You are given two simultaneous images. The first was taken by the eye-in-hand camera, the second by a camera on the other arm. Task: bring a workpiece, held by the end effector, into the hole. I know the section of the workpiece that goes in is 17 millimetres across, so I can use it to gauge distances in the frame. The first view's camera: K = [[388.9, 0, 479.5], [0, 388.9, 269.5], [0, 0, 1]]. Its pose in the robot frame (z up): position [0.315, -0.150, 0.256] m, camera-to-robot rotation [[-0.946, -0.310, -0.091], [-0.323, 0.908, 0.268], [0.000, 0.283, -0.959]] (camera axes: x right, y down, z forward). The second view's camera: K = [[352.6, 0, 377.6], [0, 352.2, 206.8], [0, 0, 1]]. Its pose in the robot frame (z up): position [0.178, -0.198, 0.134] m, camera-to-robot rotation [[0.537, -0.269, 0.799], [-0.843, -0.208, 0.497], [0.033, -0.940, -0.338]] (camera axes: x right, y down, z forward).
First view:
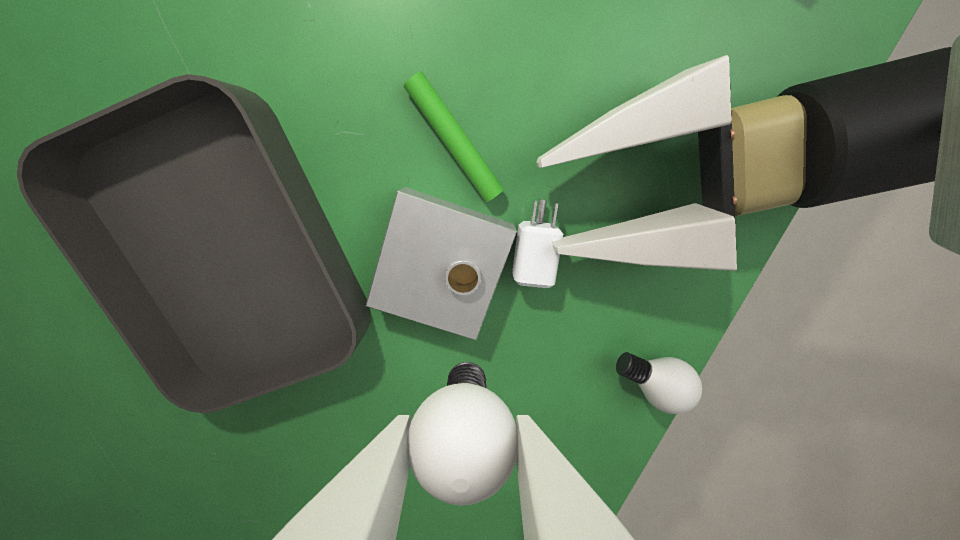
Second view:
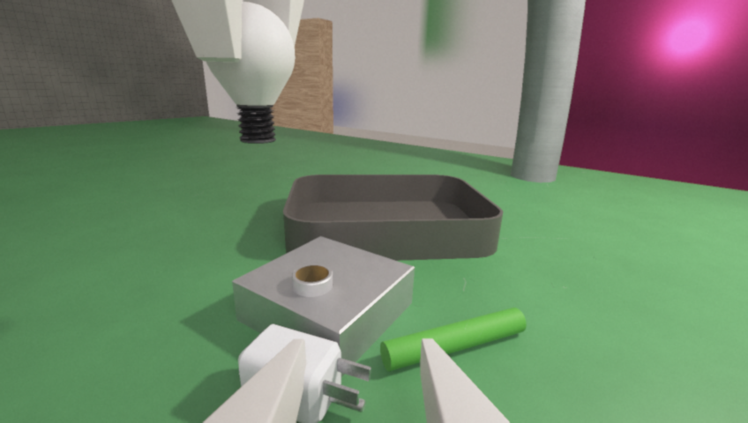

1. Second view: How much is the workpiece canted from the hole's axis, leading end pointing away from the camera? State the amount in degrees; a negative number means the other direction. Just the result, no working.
0
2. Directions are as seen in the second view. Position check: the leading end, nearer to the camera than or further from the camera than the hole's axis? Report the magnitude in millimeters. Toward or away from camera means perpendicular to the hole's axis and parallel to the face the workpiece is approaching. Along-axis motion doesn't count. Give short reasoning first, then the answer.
The second view: leading end at (258, 141), hole at (312, 273)
The first view: leading end at (467, 377), hole at (463, 278)
Let g be the gap along the axis, d the offset away from the second view's camera, and s the offset to the right in the second view
s ≈ -22.7 mm
In the second view it looks 63.8 mm out along the axis: 0.86 g + 0.5 d + 0.03 s = 63.8
In the first view it looks 7.7 mm across the axis (right is positive): -0.8 d - 0.6 s = 7.7
Solving: g = 70.7 mm, d = 7.4 mm
Final answer: 7.4 mm further
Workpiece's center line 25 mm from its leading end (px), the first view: (464, 414)
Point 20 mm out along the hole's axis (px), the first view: (461, 289)
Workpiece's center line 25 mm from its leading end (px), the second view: (253, 85)
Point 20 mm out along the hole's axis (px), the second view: (311, 239)
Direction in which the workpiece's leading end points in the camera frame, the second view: [-0.03, 0.94, 0.33]
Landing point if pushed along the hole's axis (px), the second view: (268, 270)
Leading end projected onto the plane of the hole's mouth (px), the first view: (470, 314)
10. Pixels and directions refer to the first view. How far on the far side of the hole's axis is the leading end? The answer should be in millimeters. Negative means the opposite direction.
+22.9
